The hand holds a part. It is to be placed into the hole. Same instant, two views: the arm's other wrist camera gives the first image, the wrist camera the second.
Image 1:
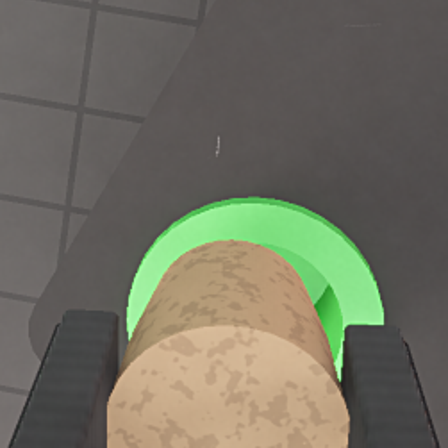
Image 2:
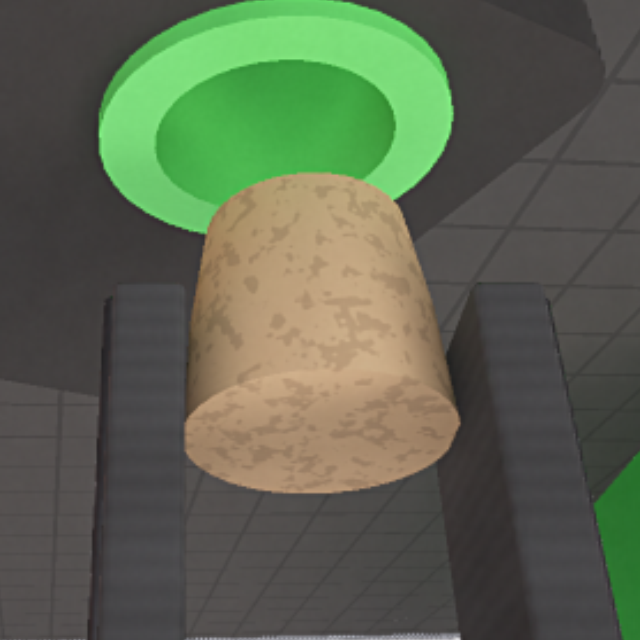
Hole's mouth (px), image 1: [254, 326]
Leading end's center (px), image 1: [231, 312]
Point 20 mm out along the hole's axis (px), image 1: [248, 409]
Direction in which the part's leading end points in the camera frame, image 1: [0.04, -0.21, 0.98]
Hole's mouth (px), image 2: [274, 142]
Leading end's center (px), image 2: [304, 237]
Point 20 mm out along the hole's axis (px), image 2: [291, 306]
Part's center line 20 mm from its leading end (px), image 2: [316, 401]
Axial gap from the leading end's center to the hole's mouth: 8.1 mm
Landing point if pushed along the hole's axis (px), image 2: [297, 176]
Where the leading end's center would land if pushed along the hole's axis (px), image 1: [234, 284]

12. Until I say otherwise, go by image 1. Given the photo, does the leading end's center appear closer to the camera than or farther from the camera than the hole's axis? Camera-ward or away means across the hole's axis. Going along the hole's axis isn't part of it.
Closer

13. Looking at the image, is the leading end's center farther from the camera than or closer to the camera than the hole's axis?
Closer

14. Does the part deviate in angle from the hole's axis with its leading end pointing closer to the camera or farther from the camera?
Closer

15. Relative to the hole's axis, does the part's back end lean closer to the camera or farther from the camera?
Farther

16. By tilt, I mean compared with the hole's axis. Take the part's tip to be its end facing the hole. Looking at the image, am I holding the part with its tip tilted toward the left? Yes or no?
Yes

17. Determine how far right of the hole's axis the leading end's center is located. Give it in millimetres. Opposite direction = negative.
-3.3

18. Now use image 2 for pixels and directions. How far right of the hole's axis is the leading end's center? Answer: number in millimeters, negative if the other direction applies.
2.1

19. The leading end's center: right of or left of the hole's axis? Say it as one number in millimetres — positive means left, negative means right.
-2.1
